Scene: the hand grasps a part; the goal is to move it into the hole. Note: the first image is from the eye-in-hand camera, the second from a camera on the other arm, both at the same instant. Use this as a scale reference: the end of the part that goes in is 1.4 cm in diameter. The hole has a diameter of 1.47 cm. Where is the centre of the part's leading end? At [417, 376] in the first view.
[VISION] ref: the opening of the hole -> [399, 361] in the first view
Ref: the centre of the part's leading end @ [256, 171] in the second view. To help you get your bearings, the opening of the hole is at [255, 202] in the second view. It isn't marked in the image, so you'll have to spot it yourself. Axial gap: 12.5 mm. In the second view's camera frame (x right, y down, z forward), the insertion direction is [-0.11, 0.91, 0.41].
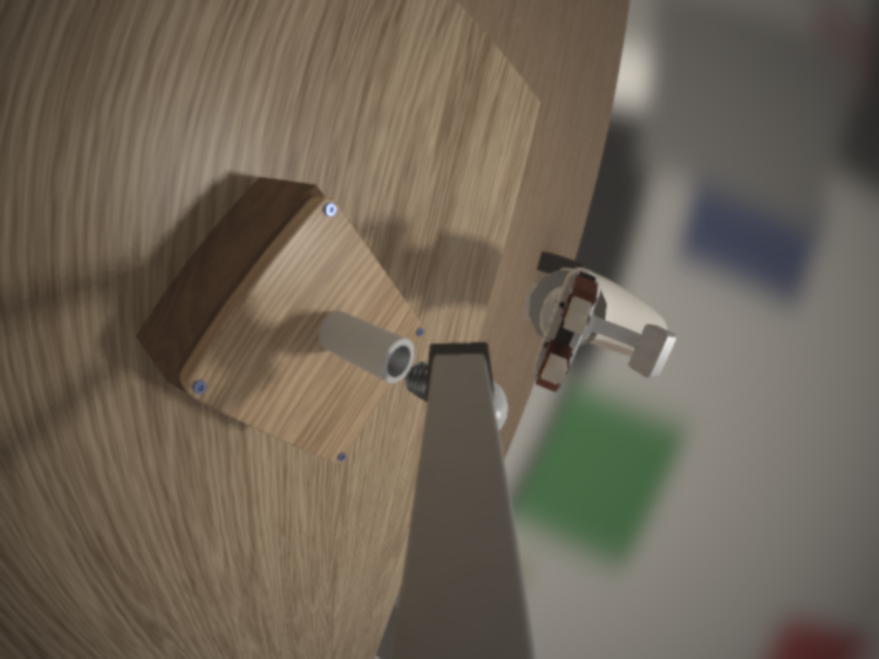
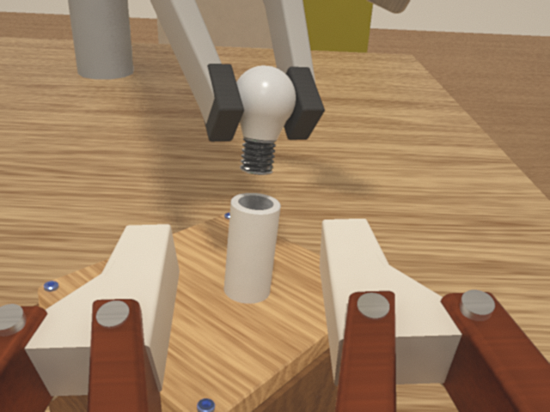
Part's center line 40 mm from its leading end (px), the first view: [495, 421]
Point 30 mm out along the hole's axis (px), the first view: [457, 388]
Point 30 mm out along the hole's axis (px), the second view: [263, 132]
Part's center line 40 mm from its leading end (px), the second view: [267, 70]
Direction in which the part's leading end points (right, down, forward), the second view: [-0.11, 0.96, 0.26]
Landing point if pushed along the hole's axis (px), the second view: [253, 199]
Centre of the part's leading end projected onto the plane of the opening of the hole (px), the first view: [394, 365]

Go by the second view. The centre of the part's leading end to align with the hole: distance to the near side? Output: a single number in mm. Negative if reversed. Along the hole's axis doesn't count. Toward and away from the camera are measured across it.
3

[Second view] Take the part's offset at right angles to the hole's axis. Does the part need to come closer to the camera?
Yes.

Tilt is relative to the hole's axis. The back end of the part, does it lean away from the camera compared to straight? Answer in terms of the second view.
Yes
